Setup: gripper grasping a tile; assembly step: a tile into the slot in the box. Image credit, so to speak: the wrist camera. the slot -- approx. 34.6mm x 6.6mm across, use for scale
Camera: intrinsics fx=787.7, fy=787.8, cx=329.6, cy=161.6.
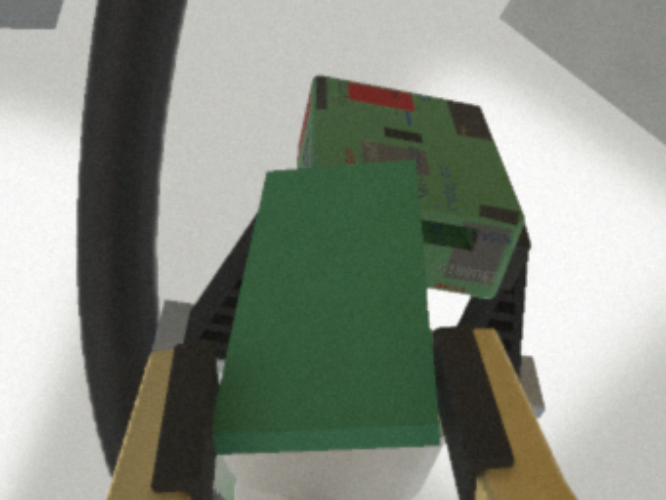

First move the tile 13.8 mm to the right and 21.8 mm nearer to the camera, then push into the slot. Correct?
Not yet. That move goes the wrong way. Tilt the tile's tail end 3.4° to the right, pivoting on its leading end. Roll it 18.7° clockwise, as seen from its tail end. Shift the tile 13.8 mm to the right and 21.8 mm further from the camera. Then guide it straight in.

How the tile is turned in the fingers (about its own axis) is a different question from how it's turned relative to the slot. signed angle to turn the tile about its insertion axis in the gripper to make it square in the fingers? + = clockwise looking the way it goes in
+4.8°

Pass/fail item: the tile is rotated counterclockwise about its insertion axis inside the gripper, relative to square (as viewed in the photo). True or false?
True
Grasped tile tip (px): (341, 174)
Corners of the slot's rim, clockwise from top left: (341, 205), (480, 229), (472, 251), (335, 228)
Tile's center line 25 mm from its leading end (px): (337, 242)
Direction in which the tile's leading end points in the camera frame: [0.05, -0.52, 0.85]
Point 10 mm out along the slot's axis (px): (412, 253)
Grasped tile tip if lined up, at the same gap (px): (411, 247)
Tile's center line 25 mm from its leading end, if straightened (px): (344, 240)
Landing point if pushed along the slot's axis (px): (340, 157)
